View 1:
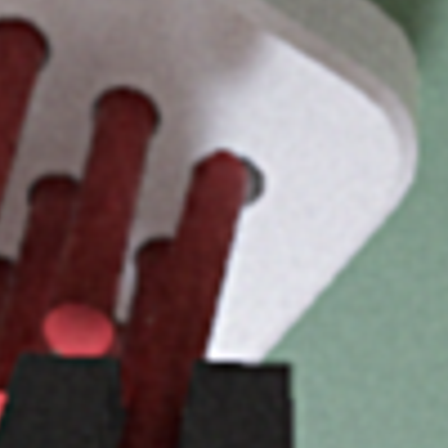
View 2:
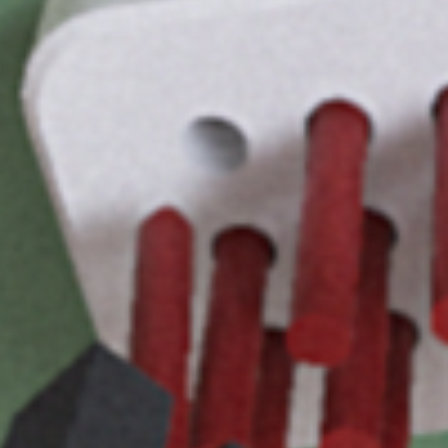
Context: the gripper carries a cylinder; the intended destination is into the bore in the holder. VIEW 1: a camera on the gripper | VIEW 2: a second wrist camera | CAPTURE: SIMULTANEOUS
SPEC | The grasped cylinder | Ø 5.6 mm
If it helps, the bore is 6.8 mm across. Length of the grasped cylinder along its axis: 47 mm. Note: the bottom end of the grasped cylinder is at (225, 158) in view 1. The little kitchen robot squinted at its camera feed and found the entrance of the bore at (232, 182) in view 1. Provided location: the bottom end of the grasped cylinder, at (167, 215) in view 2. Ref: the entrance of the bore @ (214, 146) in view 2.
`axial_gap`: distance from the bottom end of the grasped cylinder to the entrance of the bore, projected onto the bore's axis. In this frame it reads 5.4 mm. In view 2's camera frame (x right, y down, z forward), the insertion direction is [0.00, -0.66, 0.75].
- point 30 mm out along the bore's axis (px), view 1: (204, 366)
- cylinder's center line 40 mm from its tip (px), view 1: (155, 435)
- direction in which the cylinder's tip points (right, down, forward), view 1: [0.06, -0.69, 0.72]
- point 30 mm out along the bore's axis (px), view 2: (183, 327)
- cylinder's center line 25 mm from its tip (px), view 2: (158, 374)
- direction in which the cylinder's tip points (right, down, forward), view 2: [-0.07, -0.67, 0.74]
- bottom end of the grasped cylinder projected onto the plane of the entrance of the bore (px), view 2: (172, 185)
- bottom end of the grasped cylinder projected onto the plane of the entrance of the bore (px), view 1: (229, 128)

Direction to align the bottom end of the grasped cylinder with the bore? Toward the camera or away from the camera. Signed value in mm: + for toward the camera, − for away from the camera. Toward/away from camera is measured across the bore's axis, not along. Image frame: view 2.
5.3

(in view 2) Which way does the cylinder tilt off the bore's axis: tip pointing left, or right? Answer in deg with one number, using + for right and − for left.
-4.2

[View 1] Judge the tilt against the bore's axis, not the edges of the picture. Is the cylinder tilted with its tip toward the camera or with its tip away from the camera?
It's tilted 2.9° with its tip toward the camera.

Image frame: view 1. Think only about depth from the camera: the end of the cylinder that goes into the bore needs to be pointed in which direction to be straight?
Away from the camera
